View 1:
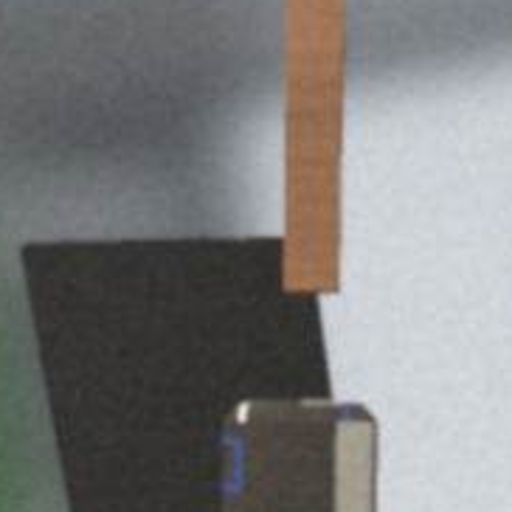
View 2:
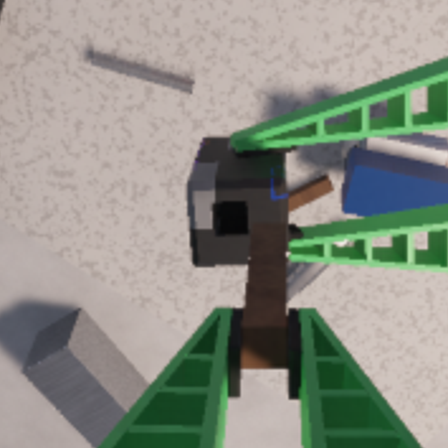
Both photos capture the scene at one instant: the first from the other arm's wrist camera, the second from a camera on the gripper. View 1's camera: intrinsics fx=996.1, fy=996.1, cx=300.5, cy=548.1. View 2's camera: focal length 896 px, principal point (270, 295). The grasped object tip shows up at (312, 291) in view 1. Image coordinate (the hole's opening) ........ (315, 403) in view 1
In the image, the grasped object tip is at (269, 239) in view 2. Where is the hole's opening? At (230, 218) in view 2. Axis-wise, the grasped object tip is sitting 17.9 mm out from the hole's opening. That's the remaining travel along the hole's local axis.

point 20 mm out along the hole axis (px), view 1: (316, 283)
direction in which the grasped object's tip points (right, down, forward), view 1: [-0.01, 0.98, 0.17]
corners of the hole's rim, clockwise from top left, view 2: (211, 202), (246, 200), (248, 234), (213, 236)
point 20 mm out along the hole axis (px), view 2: (226, 242)
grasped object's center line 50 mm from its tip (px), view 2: (265, 317)
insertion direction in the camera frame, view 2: [0.00, -0.37, 0.93]
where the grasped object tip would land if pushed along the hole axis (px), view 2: (269, 218)
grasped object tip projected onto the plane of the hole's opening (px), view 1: (311, 405)

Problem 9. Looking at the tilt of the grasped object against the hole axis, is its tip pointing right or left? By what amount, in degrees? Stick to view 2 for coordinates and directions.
right, 1°

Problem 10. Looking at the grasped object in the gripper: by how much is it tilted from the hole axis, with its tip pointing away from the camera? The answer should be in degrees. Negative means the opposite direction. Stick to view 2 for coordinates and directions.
0

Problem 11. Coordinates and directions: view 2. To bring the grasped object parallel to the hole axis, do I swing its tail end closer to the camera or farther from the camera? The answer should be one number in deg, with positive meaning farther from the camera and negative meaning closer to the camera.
0

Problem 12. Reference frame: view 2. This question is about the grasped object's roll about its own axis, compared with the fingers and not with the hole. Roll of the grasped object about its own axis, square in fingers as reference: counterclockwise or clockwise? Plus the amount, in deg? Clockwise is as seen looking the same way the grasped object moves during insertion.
counterclockwise, 1°

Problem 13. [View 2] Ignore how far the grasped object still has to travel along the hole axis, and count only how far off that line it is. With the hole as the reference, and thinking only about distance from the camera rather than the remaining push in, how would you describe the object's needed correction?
Further from the camera

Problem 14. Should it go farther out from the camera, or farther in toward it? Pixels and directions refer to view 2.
Farther out from the camera, 1.0 mm.
